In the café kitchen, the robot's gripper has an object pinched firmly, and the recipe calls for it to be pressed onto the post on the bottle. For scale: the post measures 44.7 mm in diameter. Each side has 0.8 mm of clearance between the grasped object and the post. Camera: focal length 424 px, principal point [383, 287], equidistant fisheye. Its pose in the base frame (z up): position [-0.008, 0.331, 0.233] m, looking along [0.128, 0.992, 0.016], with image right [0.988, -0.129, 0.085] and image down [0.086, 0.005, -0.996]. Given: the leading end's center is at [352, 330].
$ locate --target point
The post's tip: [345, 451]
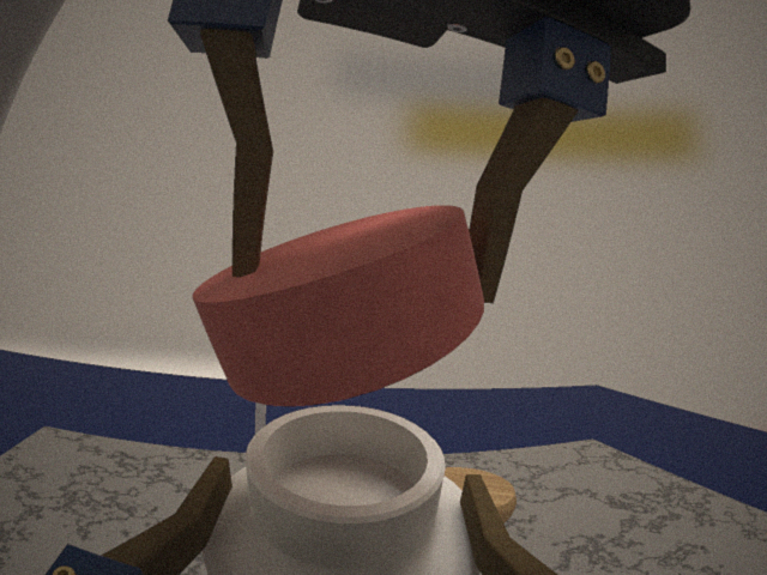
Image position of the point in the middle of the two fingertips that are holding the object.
[366, 285]
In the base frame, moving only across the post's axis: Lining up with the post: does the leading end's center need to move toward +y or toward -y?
+y
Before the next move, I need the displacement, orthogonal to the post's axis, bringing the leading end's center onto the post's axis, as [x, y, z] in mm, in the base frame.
[-0.2, 2.2, 0.5]
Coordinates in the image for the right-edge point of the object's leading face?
[479, 294]
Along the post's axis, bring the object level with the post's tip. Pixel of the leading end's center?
[346, 457]
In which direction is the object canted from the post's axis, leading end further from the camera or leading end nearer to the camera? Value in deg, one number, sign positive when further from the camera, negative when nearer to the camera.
+3
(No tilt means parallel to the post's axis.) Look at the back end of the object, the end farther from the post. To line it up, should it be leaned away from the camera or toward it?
Away
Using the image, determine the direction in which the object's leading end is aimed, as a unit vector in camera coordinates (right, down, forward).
[0.27, 0.92, 0.28]
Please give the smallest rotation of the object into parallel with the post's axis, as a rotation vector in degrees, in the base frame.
[-2, 19, 5]
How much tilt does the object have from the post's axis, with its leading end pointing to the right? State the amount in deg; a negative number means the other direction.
+20
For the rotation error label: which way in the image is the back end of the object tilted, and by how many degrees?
Left, 20°
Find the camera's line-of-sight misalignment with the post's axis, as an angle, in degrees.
55°
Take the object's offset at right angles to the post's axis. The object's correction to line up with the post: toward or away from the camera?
Away
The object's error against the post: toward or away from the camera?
Toward
